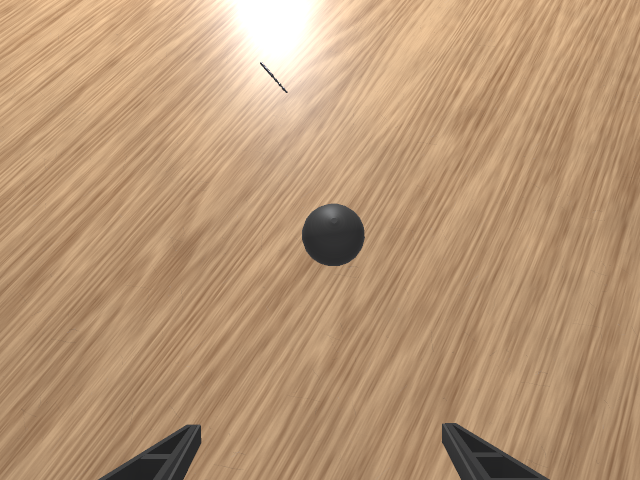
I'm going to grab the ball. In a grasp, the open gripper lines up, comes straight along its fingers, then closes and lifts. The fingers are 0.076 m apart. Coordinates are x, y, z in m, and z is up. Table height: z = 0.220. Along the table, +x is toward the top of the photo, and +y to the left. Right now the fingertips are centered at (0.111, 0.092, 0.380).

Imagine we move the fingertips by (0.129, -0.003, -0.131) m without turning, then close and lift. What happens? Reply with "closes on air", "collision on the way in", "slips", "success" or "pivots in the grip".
success

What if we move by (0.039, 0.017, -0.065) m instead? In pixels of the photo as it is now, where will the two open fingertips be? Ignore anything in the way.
(214, 341) and (361, 340)
